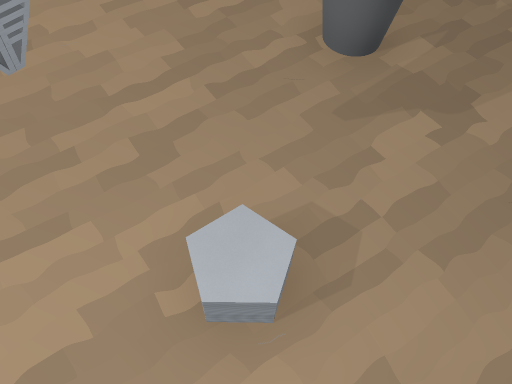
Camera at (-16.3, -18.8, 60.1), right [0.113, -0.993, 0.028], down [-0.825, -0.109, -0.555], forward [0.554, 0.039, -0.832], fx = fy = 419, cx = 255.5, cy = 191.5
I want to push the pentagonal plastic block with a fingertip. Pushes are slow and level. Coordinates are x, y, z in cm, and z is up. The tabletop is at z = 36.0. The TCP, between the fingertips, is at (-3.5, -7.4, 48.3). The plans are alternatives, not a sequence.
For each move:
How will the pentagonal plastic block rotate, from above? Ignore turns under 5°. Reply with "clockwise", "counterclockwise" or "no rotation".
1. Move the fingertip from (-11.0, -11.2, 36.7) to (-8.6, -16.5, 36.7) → counterclockwise
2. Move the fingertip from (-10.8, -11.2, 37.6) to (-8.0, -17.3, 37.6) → counterclockwise
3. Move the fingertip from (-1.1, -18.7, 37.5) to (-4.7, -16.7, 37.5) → counterclockwise
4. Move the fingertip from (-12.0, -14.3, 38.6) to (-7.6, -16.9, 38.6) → no rotation
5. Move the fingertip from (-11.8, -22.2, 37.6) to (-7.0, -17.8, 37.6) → no rotation
